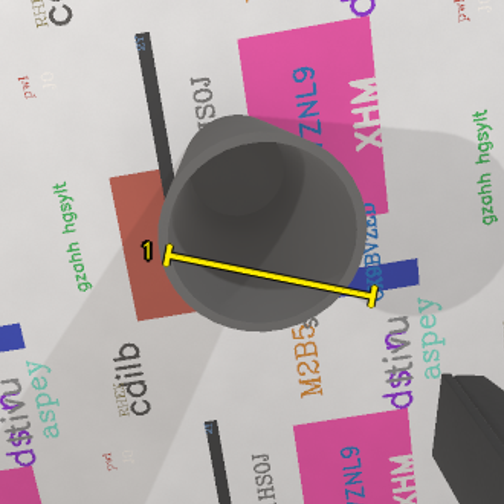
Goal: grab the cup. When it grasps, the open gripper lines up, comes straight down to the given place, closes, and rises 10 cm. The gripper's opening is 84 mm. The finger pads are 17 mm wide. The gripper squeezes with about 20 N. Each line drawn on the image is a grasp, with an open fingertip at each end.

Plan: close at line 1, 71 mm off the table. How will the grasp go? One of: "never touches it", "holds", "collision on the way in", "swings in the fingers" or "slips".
collision on the way in
